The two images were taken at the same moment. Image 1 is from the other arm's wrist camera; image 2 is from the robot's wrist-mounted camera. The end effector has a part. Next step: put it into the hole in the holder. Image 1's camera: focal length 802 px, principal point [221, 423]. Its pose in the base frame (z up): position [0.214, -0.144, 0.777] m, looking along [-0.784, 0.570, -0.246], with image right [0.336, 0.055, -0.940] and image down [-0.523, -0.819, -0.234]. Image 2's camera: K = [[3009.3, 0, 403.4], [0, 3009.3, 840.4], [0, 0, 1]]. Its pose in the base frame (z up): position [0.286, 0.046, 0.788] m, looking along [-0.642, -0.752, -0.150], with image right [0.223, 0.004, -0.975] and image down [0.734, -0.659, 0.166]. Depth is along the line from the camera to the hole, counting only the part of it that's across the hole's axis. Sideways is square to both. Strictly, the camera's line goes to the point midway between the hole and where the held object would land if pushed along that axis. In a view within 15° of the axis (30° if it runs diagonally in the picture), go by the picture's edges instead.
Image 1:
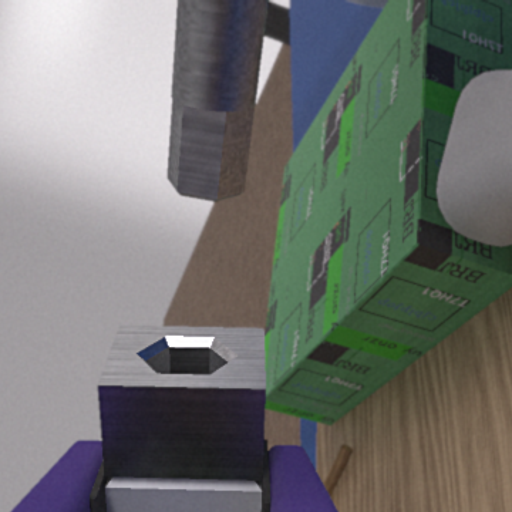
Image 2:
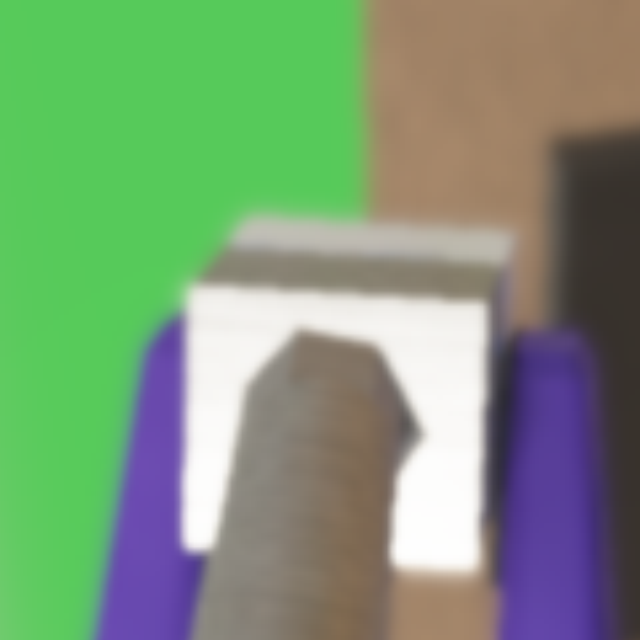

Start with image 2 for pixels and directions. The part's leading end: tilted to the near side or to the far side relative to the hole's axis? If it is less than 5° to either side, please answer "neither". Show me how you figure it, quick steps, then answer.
Leading end at [324, 397]
30 mm back along its center line: [295, 609]
If it were straight, that would be at [235, 554]
The difference has a component of 20.3 px to the far side
At about 19.27 px/mm, that's 20.3 / 19.27 = 1.1 mm
Its rear end leans asin(1.1 / 30) = 2° that way, so its leading end points to the near side
Answer: neither

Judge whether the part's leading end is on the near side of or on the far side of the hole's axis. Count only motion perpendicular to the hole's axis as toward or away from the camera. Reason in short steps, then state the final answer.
Image 2: leading end at [324, 397], hole at [333, 428]
Image 1: leading end at [205, 189], hole at [186, 354]
Let g be the gap along the axis, d the offset away from image 2's camera, and s the offset to the right in image 2
s ≈ -1.4 mm
In image 2 it looks -1.3 mm out along the axis: 0.3 g + 0.95 d + 0.01 s = -1.3
In image 1 it looks 19.2 mm out along the axis: 0.91 g - 0.36 d - 0.21 s = 19.2
Solving: g = 18.0 mm, d = -7.0 mm
Answer: near side

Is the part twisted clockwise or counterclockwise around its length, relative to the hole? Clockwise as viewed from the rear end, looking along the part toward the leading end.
clockwise

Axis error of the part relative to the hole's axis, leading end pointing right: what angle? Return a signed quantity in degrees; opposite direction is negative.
-7
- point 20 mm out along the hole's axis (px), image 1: [184, 186]
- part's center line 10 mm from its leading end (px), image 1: [213, 100]
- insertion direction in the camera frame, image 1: [-0.01, 0.87, 0.50]
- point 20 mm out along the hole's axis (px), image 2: [284, 519]
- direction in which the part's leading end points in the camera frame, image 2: [0.02, -0.47, 0.88]
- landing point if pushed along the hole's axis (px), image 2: [365, 324]
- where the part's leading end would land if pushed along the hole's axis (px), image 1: [205, 332]

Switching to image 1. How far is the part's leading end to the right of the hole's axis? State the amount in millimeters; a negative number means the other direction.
+2.3

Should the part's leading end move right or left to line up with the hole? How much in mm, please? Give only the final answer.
2.3 mm left
